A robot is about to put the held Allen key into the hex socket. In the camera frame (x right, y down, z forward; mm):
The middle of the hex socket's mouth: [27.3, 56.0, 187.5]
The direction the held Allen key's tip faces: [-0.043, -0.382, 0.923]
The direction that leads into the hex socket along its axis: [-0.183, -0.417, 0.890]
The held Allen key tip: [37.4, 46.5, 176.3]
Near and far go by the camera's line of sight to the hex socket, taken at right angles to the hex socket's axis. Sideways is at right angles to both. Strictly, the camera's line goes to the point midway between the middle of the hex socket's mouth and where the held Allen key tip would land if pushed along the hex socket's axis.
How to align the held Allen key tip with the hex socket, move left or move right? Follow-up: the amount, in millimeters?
Left, 13.6 mm
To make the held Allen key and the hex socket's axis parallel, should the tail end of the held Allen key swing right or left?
Right
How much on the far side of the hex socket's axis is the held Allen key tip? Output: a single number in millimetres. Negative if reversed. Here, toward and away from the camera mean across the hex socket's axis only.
-8.4
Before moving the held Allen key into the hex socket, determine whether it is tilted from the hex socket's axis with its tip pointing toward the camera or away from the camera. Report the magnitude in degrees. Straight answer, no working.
Away, 6°
